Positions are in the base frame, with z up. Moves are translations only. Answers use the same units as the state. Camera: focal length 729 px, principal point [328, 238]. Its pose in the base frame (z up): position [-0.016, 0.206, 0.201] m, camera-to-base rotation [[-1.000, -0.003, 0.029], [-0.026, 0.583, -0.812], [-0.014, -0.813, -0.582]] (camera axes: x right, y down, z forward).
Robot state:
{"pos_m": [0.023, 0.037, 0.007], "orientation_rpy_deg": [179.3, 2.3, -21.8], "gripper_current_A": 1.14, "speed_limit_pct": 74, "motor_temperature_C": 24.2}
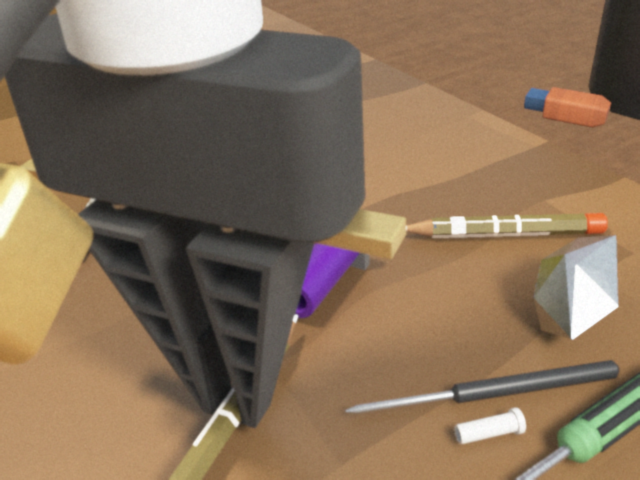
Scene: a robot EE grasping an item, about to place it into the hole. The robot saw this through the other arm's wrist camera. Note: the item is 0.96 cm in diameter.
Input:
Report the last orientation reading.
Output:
[179.3, 2.3, -21.8]
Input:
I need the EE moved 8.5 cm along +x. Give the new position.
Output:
[0.108, 0.037, 0.007]
